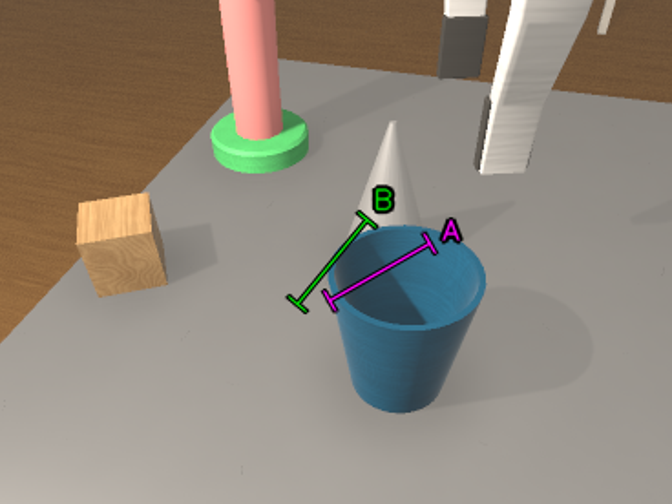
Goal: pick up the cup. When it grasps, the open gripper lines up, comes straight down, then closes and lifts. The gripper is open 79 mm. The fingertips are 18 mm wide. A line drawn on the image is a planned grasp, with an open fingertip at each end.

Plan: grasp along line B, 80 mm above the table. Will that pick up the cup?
No.
